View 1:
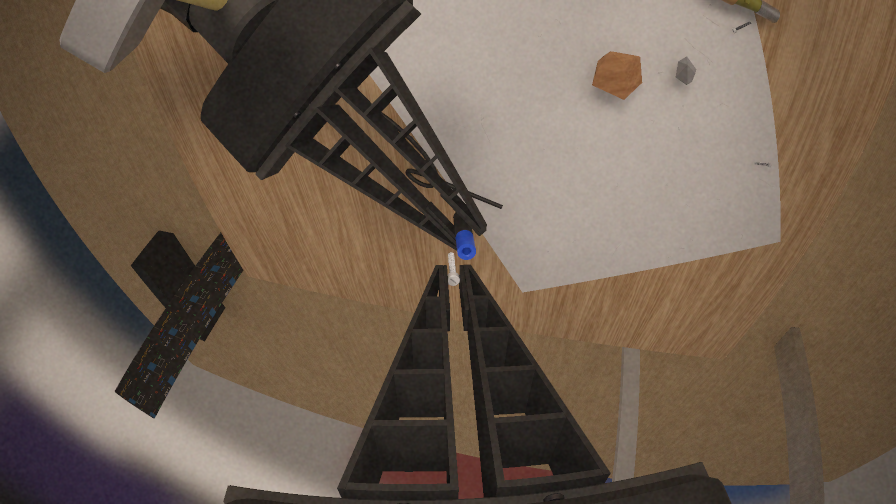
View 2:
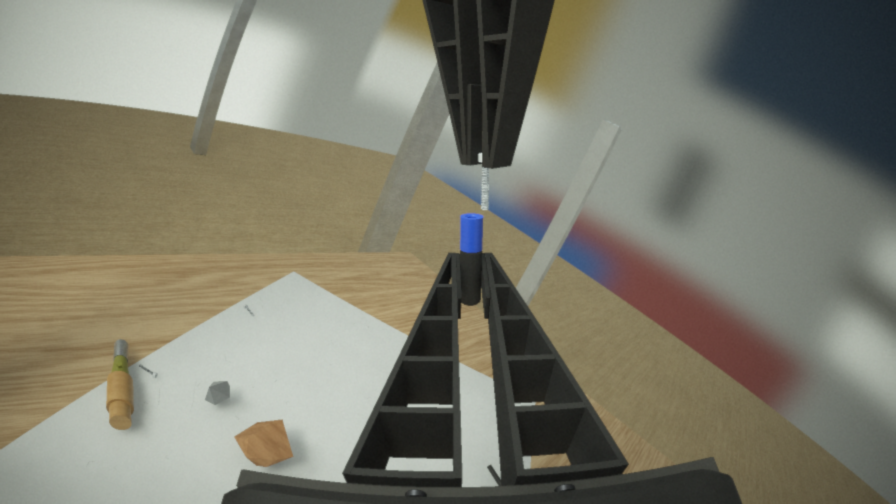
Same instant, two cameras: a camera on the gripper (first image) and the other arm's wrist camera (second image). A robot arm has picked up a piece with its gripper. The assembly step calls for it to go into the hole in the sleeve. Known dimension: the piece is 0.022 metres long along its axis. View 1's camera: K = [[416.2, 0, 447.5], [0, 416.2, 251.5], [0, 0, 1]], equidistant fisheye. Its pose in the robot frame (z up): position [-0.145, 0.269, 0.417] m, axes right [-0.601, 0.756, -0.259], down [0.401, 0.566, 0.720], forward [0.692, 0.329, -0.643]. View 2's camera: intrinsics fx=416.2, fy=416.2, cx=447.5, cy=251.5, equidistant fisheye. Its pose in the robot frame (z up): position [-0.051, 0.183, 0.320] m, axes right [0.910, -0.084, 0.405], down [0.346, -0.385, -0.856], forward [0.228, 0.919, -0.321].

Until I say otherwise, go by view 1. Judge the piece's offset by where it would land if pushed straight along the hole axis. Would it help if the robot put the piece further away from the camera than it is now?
Yes
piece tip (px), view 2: (484, 209)
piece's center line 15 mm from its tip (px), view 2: (485, 171)

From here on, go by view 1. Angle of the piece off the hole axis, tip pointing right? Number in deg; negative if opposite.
0

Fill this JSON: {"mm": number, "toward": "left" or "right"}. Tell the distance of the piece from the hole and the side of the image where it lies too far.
{"mm": 7.8, "toward": "left"}

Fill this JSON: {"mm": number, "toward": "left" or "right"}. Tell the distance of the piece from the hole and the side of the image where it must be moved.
{"mm": 7.8, "toward": "right"}
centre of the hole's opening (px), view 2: (471, 216)
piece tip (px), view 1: (451, 254)
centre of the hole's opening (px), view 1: (466, 252)
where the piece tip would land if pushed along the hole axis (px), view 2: (484, 220)
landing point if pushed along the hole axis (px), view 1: (450, 249)
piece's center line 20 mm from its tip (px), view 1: (453, 278)
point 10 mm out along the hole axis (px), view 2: (472, 192)

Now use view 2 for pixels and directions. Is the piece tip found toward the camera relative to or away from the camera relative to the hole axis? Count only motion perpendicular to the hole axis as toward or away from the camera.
toward

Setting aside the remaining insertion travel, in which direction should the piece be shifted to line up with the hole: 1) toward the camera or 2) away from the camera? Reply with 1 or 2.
2
